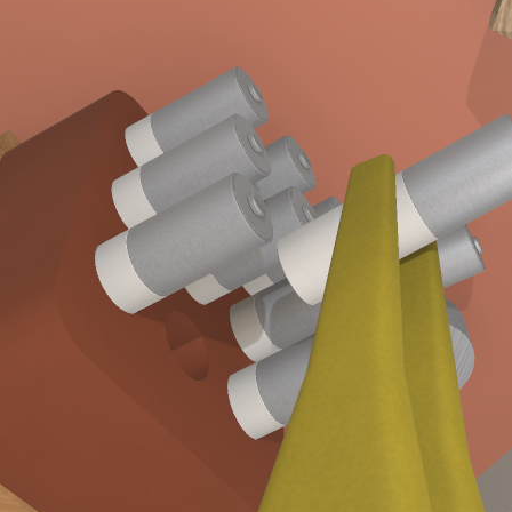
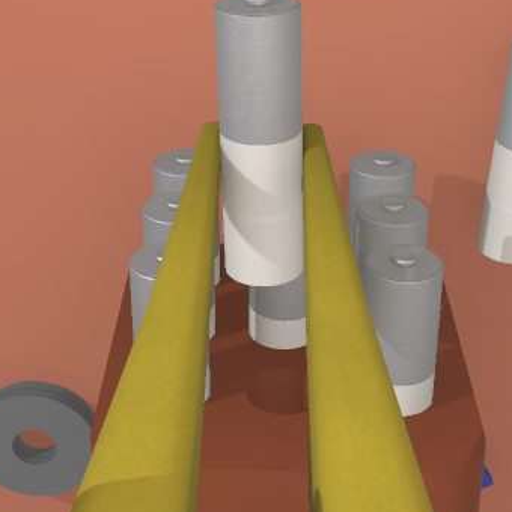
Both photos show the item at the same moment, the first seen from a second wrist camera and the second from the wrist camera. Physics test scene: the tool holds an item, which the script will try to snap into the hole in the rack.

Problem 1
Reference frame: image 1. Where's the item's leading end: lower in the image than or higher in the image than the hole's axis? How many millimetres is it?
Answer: 3.2 mm higher
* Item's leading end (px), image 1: (295, 272)
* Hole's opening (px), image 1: (188, 345)
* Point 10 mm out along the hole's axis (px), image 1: (230, 323)
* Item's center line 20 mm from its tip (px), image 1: (385, 223)
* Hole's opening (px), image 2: (283, 390)
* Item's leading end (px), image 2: (264, 268)
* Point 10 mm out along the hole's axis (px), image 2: (284, 347)
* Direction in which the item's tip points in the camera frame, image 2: [0.03, 0.90, 0.43]
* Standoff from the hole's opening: 27.3 mm
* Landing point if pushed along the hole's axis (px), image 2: (263, 390)
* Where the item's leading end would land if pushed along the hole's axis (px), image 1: (176, 333)
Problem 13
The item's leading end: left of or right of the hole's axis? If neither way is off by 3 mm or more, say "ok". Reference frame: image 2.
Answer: Left
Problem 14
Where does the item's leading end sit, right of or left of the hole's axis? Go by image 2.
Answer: Left
